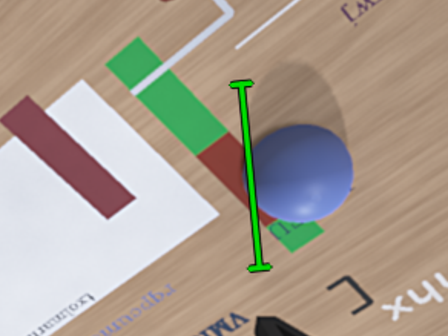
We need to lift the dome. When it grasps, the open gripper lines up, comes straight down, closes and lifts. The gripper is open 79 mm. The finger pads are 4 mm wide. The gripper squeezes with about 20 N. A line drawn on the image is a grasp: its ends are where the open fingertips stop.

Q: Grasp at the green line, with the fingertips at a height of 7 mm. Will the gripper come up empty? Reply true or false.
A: true
